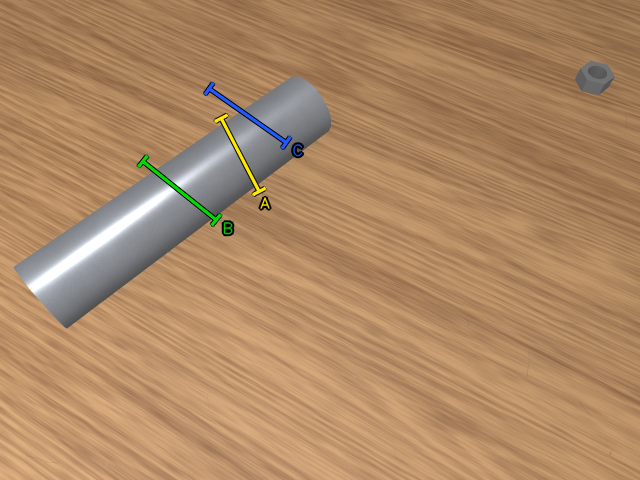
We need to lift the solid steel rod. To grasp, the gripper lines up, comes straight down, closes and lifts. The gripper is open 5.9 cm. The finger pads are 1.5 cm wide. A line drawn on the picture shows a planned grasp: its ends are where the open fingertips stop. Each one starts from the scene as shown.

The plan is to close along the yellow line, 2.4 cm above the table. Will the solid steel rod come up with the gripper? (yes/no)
no

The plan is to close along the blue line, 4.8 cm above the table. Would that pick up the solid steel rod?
No
